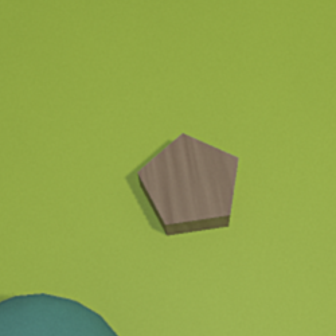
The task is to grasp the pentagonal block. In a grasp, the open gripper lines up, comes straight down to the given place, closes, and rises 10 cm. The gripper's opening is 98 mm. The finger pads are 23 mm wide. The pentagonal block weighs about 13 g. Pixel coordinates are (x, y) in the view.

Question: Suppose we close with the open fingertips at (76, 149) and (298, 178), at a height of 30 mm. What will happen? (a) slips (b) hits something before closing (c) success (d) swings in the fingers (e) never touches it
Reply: e
